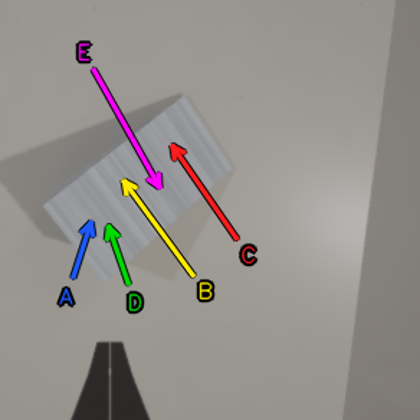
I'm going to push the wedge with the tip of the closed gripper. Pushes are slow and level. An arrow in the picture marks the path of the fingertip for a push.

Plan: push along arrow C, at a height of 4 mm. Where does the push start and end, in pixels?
From (236, 238) to (172, 146)

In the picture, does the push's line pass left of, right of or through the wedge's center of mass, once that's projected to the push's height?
Right of it

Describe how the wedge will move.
It slides, and turns counterclockwise by about 35° (seen from above).
